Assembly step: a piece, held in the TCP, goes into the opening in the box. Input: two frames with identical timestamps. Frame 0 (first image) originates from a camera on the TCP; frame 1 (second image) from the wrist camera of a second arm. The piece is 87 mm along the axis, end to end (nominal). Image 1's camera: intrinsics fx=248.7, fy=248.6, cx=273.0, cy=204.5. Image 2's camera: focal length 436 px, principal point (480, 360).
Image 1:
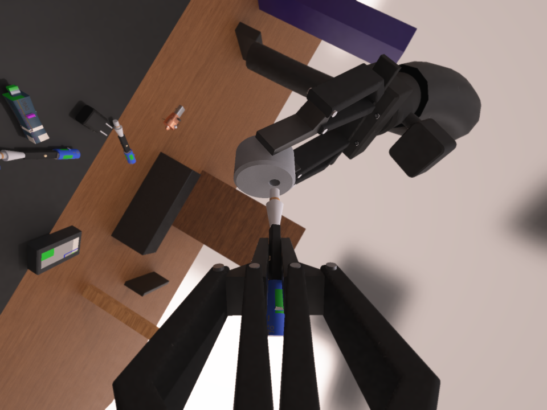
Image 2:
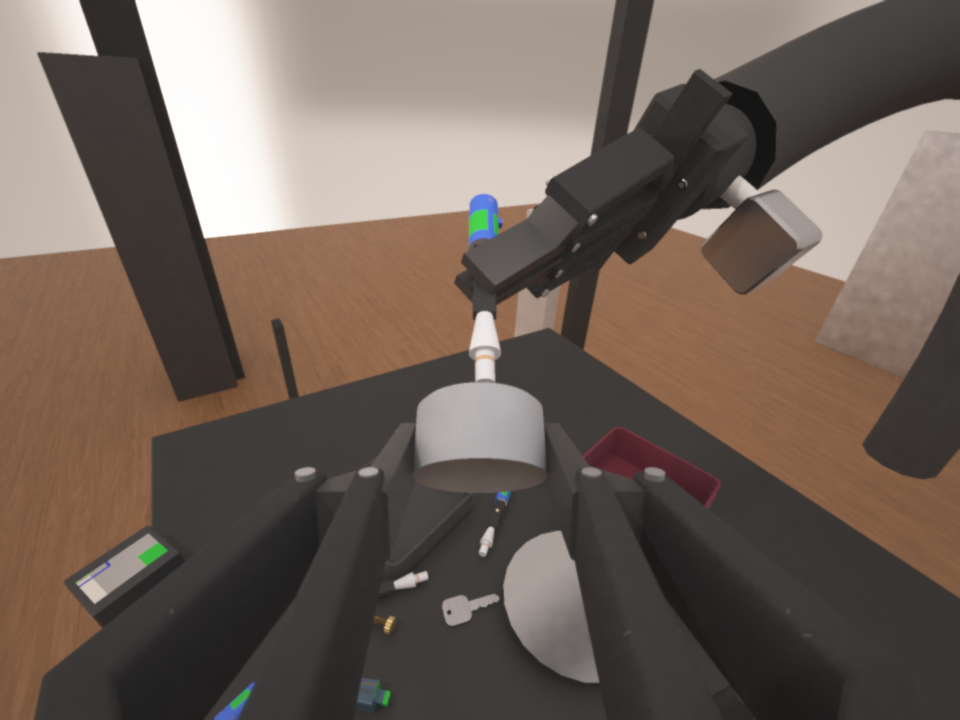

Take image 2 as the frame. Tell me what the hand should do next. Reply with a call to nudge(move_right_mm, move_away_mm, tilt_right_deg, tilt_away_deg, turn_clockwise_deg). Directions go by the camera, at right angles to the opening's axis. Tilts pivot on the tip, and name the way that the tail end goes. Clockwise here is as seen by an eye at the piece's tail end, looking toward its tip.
nudge(0.0, 0.0, 0, 0, 0)
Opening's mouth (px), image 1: (274, 182)
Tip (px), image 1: (274, 190)
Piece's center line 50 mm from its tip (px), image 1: (274, 262)
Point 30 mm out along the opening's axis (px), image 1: (274, 221)
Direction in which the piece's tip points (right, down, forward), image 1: [0.00, -0.86, 0.51]
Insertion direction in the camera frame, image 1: [-0.01, -0.86, 0.52]
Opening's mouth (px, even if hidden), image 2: (485, 399)
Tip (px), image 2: (485, 382)
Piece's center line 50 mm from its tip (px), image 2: (484, 270)
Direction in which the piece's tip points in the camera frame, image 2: [0.00, 0.87, -0.50]
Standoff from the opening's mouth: 6.3 mm
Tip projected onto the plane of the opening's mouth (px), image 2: (485, 399)
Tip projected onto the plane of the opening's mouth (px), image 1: (274, 182)
